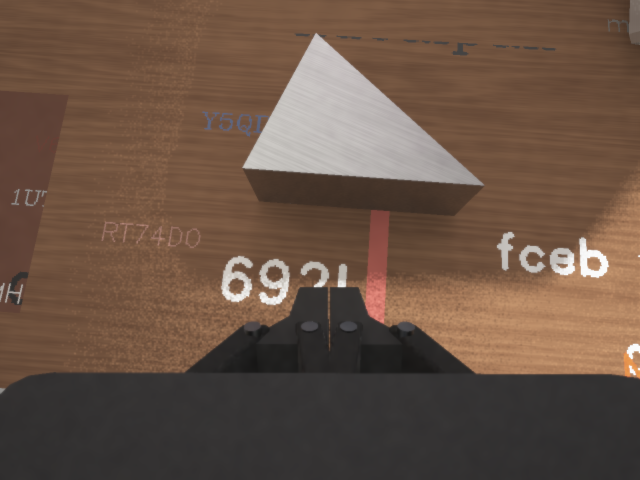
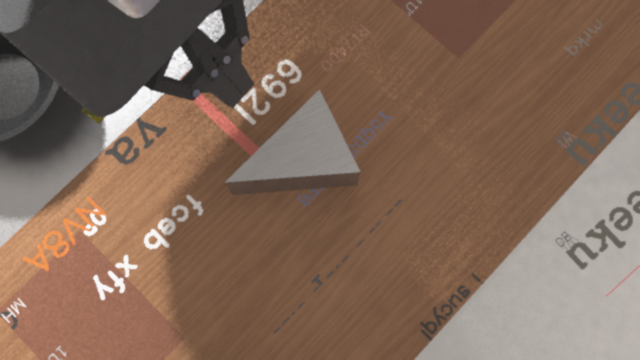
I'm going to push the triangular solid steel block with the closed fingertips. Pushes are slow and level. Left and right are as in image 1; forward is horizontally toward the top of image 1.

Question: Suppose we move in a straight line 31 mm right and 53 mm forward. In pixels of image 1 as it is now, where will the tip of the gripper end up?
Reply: [416, 152]

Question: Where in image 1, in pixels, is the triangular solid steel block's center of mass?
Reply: [344, 148]

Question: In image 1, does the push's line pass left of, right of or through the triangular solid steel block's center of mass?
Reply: Right of it

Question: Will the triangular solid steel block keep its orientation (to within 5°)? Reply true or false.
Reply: false

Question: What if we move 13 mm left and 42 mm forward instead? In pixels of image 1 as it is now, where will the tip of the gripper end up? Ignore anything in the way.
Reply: [292, 182]
